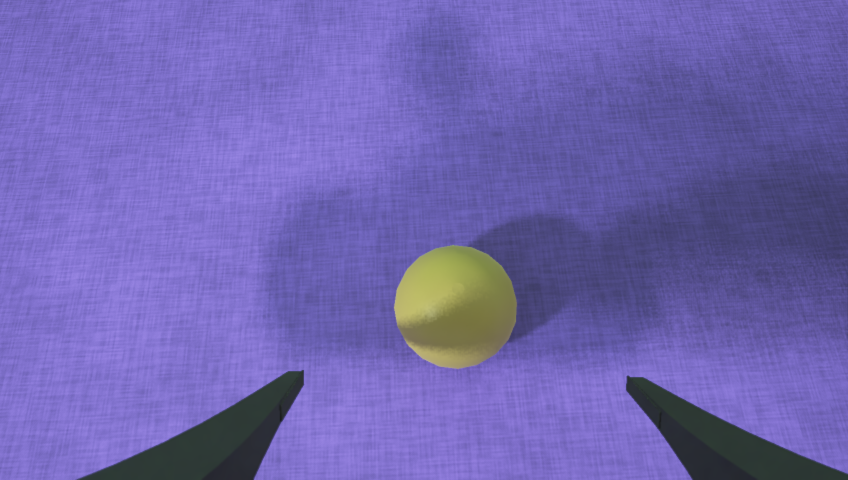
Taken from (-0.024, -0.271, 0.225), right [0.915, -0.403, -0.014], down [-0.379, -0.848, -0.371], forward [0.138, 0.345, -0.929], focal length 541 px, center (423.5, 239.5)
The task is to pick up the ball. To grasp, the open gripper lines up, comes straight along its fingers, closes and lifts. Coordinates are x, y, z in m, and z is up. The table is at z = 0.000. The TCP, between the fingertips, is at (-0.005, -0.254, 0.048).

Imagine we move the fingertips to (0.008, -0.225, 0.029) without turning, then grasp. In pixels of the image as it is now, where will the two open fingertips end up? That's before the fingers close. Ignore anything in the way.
(321, 297) and (598, 301)

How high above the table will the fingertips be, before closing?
0.029 m

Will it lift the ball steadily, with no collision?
Yes.

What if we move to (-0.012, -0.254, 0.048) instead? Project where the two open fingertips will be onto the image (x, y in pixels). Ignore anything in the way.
(282, 386) and (606, 392)

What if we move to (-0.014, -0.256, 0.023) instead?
(297, 399) and (583, 404)

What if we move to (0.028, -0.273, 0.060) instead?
(420, 383) and (772, 389)

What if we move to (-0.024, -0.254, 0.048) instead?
(248, 401) and (574, 407)

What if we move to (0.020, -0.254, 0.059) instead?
(371, 339) and (708, 344)
